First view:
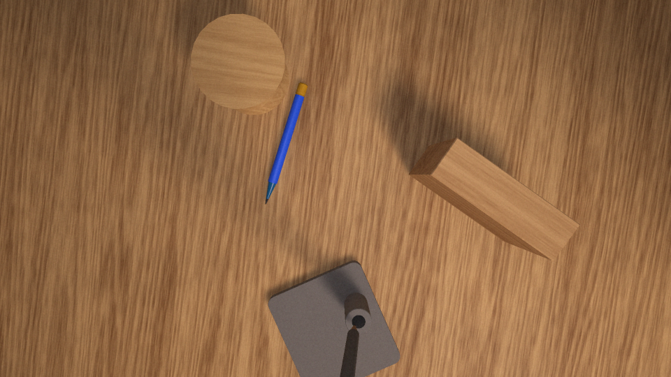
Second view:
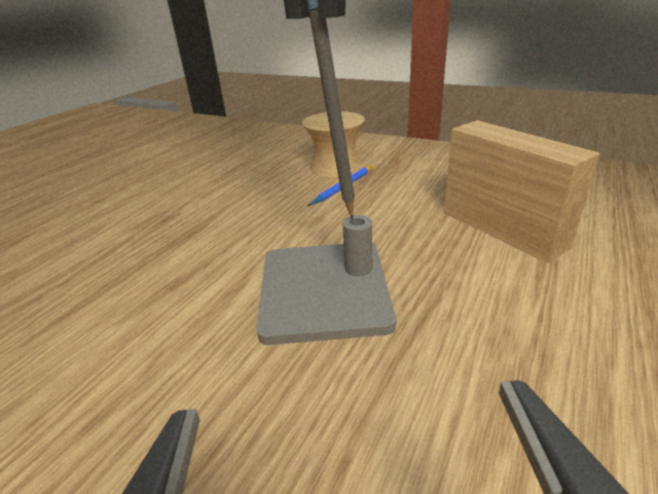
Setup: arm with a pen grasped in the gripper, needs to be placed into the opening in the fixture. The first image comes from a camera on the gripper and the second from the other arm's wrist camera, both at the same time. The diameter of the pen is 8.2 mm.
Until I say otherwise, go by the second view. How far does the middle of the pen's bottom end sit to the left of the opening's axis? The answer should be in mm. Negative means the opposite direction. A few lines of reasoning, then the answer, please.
Leading end at (352, 219), opening at (357, 221)
Gap along the axis ≈ 1.9 mm
Pushed straight in, it lands at (352, 222)
Its miss has a component of 4.9 px left
Scale that way ≈ 1.53 px/mm
Offset = 4.9 / 1.53 = 3.2 mm
=> 3.2
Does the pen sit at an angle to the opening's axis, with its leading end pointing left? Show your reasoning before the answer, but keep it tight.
Leading end at (352, 219)
50 mm back along its center line: (339, 146)
If it were straight, that would be at (349, 145)
The difference has a component of 9.9 px left
At about 1.7 px/mm, that's 9.9 / 1.7 = 5.8 mm
Its rear end leans asin(5.8 / 50) = 7° that way, so its leading end points right
=> No
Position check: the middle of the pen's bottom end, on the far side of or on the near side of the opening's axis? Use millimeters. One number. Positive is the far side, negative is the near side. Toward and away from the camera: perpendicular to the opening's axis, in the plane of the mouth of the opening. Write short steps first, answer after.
The second view: leading end at (352, 219), opening at (357, 221)
The first view: leading end at (354, 324), opening at (358, 321)
Let g be the gap along the axis, d the offset away from the second view's camera, and s the offset to the right in the second view
s ≈ -3.2 mm
In the second view it looks 1.5 mm out along the axis: 0.87 g + 0.5 d = 1.5
In the first view it looks 1.5 mm out along the axis: 0.37 g - 0.92 d - 0.16 s = 1.5
Solving: g = 1.9 mm, d = -0.3 mm
=> -0.3
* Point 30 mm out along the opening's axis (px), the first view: (361, 339)
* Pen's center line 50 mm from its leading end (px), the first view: (349, 360)
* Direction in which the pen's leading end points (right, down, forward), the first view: [0.11, -0.08, 0.99]
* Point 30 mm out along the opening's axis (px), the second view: (356, 179)
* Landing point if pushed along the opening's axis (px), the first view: (354, 323)
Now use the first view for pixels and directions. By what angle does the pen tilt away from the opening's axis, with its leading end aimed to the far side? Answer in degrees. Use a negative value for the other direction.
-1
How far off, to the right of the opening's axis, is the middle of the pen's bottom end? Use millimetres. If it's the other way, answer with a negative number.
-3.1
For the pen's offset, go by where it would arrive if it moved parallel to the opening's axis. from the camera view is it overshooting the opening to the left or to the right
to the left
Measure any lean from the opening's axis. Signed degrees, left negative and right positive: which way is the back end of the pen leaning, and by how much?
-7°
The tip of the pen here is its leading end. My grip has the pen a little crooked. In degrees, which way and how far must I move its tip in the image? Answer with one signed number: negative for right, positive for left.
7°
